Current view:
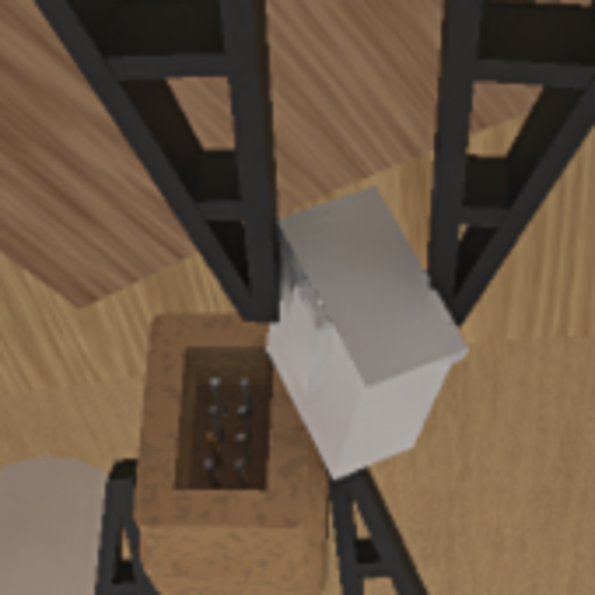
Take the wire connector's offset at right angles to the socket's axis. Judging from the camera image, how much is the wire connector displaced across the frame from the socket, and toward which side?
11.3 mm toward the right
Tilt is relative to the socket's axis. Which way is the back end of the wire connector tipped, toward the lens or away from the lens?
Toward the lens
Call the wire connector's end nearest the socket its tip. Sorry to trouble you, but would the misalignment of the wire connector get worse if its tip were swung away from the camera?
Yes
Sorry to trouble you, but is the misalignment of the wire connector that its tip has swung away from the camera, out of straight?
Yes
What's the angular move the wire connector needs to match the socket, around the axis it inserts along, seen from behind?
28.0 degrees clockwise
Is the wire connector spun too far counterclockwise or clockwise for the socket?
Counterclockwise
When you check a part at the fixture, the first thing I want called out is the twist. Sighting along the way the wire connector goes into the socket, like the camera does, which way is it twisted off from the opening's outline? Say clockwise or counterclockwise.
counterclockwise
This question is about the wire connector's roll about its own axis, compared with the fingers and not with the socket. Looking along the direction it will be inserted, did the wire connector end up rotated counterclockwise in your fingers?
Yes
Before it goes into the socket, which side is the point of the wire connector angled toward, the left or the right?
It's angled toward the left.
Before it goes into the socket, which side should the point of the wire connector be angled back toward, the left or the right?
It should be angled back toward the right.
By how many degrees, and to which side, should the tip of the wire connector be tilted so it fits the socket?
7.0° to the right
